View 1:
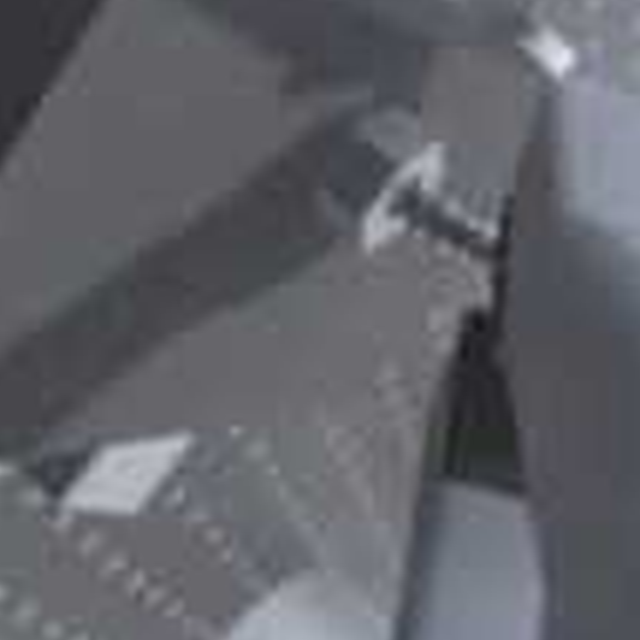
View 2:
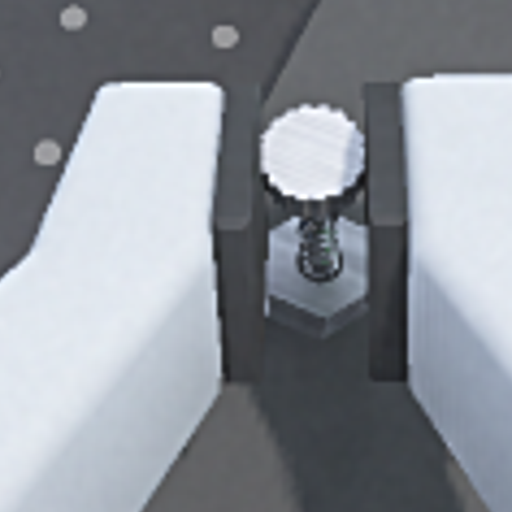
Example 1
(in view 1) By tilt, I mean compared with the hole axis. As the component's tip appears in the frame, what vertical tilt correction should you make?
Tip tilted up
